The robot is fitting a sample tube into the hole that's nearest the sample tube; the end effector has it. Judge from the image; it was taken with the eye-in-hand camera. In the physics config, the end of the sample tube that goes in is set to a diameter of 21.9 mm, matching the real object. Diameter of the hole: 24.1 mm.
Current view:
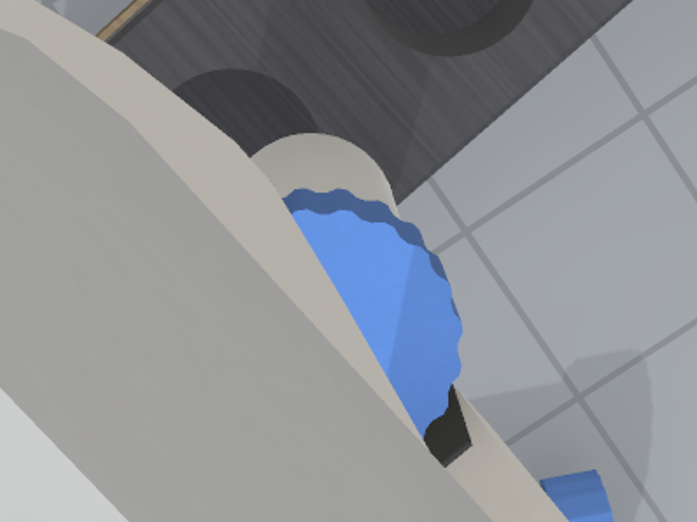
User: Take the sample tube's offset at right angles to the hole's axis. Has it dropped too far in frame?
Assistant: Yes
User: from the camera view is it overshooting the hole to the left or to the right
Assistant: to the right
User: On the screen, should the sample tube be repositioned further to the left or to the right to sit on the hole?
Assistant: It should be repositioned further to the left.
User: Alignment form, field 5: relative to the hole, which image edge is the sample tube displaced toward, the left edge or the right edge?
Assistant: Right edge
